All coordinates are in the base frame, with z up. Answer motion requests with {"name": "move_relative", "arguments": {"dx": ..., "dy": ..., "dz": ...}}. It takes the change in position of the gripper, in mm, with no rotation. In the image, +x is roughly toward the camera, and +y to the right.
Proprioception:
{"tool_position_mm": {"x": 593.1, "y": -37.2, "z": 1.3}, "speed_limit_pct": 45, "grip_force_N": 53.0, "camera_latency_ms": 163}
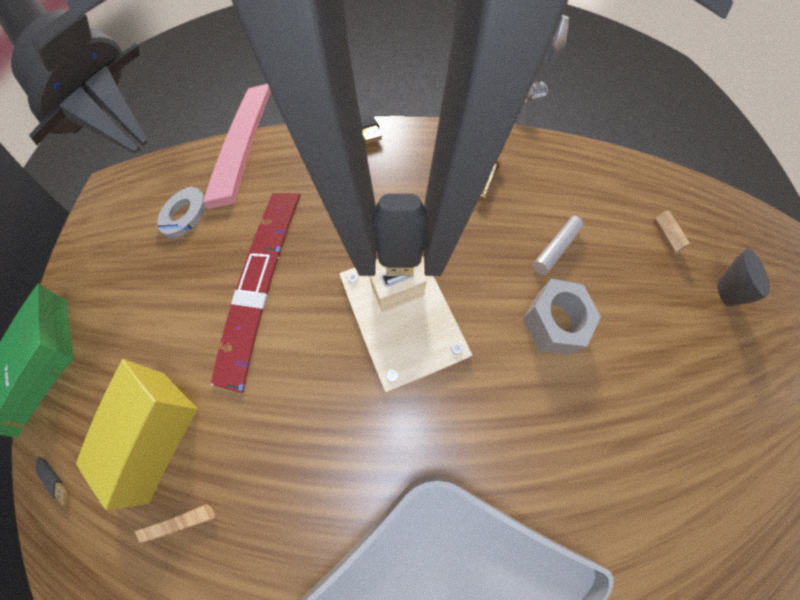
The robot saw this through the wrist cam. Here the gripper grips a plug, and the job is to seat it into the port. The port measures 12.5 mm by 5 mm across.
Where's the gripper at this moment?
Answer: {"x": 593.1, "y": -37.2, "z": 1.3}
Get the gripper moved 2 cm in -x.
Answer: {"name": "move_relative", "arguments": {"dx": -20.0, "dy": 0.0, "dz": 0.0}}
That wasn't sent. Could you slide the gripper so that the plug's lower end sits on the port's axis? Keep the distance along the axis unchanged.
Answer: {"name": "move_relative", "arguments": {"dx": 2.0, "dy": -1.1, "dz": 0.0}}
